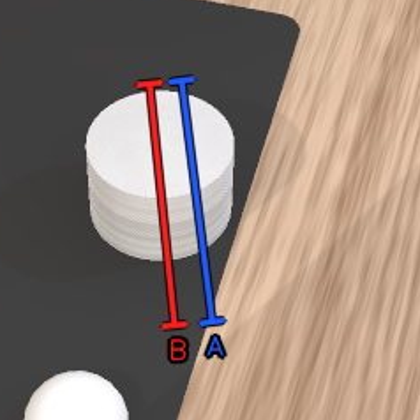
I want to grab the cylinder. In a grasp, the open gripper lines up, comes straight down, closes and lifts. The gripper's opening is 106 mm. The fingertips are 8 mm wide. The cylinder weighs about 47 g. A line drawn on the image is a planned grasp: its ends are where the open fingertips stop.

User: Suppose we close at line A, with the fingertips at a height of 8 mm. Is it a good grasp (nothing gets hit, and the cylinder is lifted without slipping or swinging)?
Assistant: Yes.
